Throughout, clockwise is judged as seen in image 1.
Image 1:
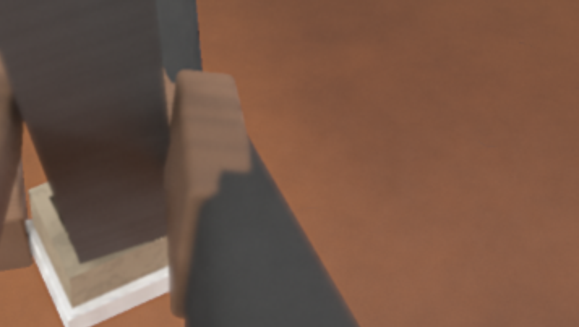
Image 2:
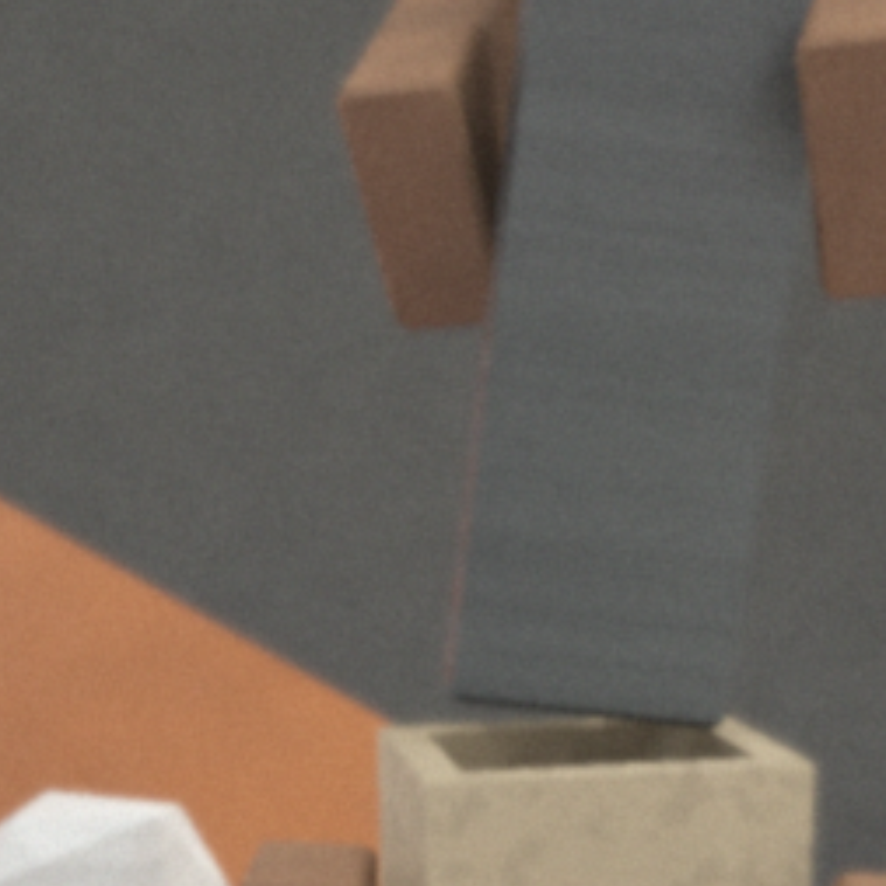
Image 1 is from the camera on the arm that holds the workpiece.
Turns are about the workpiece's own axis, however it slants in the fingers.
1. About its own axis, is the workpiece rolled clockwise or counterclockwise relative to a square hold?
counterclockwise
